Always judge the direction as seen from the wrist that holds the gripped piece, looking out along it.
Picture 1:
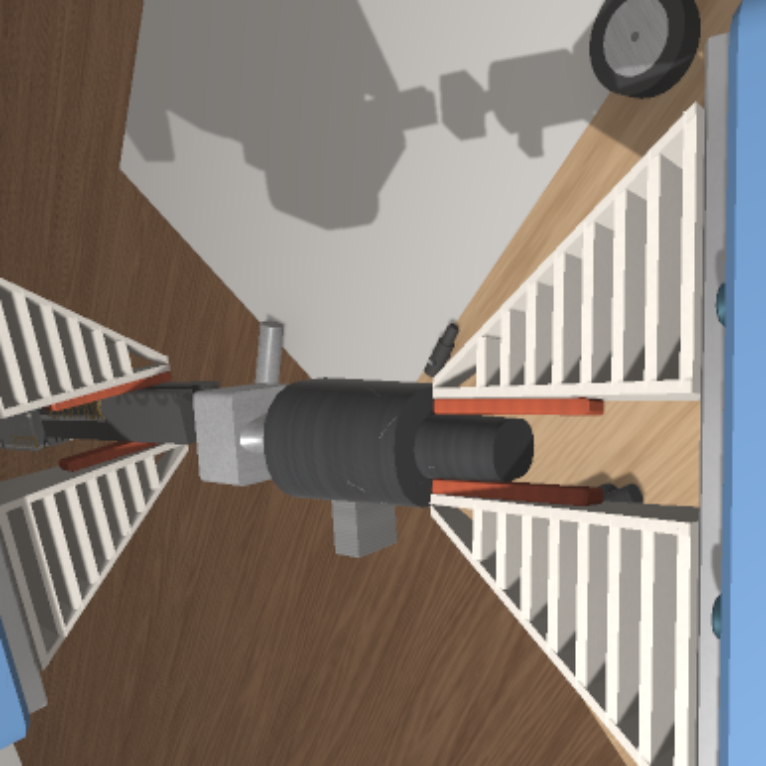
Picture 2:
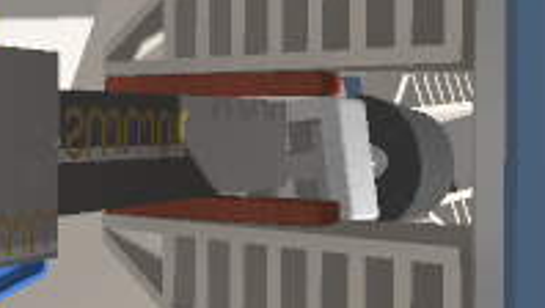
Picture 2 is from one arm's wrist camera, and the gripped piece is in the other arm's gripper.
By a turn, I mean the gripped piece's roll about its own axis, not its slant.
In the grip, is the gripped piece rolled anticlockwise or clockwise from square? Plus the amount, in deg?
Anticlockwise, 9 deg
